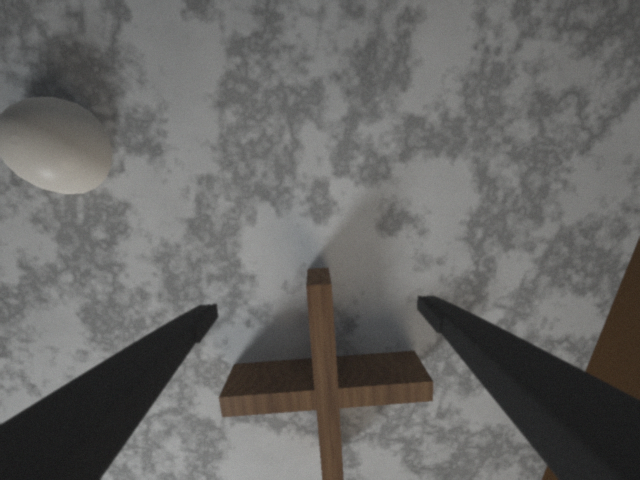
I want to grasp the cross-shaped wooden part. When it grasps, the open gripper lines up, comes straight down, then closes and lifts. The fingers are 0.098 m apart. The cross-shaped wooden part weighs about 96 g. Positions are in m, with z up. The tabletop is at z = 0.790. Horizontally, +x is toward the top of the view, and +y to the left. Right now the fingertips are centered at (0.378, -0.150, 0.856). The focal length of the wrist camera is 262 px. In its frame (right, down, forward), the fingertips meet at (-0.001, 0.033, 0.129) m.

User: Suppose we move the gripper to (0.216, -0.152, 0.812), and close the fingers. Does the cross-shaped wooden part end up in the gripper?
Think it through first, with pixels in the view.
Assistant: Open fingertips: (257, 475) and (382, 469)
Their height above the table: 0.022 m
Way in: clear.
The fingers overlap it by 0.012 m from their tips.
Width at the pads: 0.015 m
Once gripped, the pads press on it head-on.
Weight: about 96 g
Center of mass: (326, 381), 0.078 m horizontally from the middle of where it's gripped
The pads can hold that.
Answer: Yes
